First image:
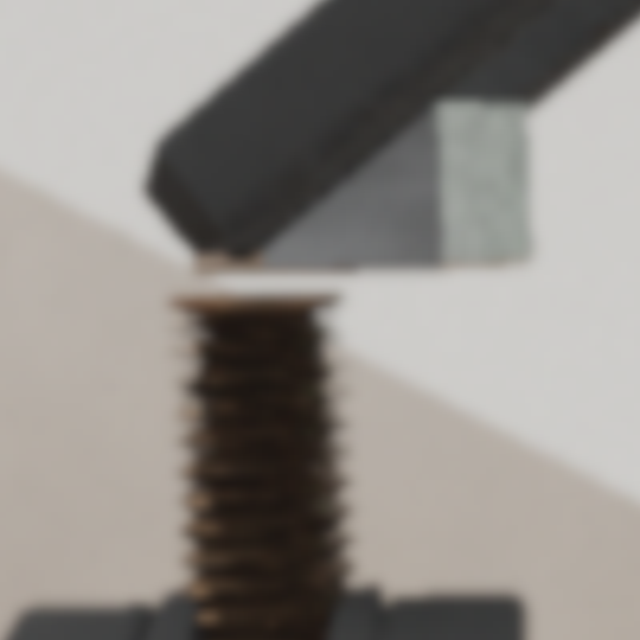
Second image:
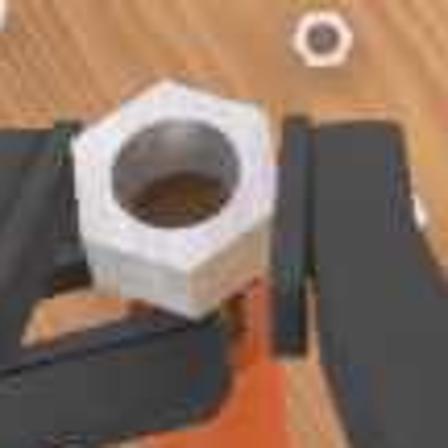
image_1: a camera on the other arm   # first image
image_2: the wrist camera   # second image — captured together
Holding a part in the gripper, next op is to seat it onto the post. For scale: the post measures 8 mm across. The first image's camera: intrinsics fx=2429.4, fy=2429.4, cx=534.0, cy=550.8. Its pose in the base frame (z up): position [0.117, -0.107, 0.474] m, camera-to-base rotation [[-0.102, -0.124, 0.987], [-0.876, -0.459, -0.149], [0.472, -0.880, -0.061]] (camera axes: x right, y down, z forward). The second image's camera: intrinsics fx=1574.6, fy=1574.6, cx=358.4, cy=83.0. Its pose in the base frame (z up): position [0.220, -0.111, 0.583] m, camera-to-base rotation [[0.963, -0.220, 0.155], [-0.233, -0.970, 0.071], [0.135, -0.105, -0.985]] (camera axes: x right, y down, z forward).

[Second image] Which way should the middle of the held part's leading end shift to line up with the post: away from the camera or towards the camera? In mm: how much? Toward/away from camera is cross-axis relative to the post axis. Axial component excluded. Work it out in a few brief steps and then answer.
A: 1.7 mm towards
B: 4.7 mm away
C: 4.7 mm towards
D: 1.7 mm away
The second image: leading end at (185, 225), post at (173, 175)
The first image: leading end at (363, 271), post at (256, 292)
Let g be the gap along the axis, d the offset away from the second image's camera, and s the offset to the right in the second image
s ≈ 0.2 mm
In the second image it looks -3.5 mm out along the axis: 0.54 g + 0.84 d = -3.5
In the first image it looks 0.8 mm out along the axis: 1.0 g + 0.02 s = 0.8
Solving: g = 0.8 mm, d = -4.7 mm
=> B

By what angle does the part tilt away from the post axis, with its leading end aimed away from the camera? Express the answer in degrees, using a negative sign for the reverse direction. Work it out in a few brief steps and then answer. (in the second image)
Leading end at (185, 225)
10 mm back along its center line: (170, 145)
If it were straight, that would be at (171, 145)
The difference has a component of 0.2 px away from the camera
At about 13.18 px/mm, that's 0.2 / 13.18 = 0.0 mm
Its tail end leans asin(0.0 / 10) = 0° that way
=> 0

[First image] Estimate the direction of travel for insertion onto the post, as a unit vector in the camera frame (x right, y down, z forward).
[0.03, 0.99, 0.13]

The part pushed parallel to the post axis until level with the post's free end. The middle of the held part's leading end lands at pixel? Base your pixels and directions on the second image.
(186, 230)

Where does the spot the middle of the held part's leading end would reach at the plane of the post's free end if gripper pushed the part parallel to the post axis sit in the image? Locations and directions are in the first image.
(364, 289)
